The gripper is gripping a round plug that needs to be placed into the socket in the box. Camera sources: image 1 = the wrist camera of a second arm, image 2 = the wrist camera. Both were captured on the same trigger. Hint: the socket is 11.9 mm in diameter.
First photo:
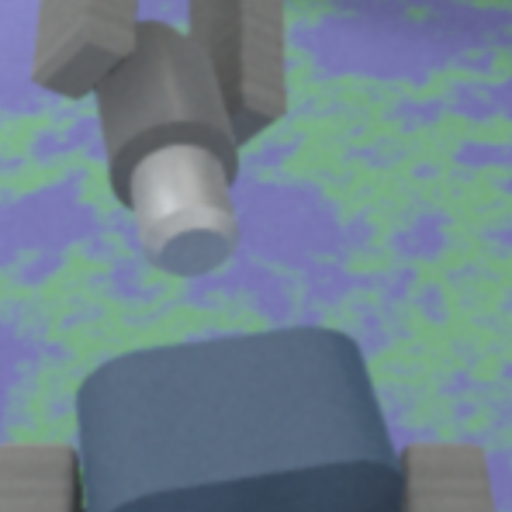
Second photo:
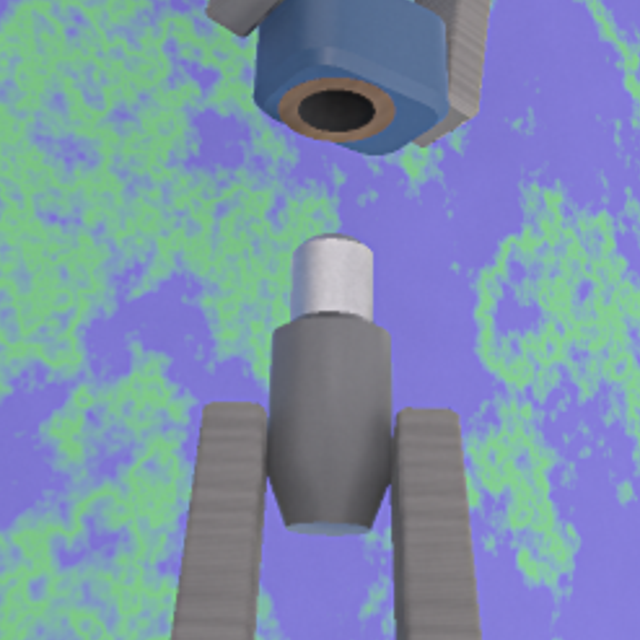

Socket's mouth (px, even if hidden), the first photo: (239, 394)
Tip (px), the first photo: (194, 252)
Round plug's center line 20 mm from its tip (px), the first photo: (167, 139)
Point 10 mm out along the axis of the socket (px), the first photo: (221, 319)
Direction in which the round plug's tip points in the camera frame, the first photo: [0.19, 0.66, -0.73]
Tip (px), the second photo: (333, 245)
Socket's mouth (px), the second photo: (336, 111)
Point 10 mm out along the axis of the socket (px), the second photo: (335, 168)
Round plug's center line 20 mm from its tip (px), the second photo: (330, 381)
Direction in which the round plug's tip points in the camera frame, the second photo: [0.03, -0.88, 0.48]
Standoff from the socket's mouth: 21.7 mm
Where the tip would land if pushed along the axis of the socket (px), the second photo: (336, 118)
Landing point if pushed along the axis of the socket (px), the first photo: (228, 405)
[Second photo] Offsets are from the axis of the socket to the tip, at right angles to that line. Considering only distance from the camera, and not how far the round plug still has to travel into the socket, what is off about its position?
It is too far from the camera
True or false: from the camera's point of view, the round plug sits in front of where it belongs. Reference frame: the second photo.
False
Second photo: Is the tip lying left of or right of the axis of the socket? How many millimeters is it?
0.0 mm
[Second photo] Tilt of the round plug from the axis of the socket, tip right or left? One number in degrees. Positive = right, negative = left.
0
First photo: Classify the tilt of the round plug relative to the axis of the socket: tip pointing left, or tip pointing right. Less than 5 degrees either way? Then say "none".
none
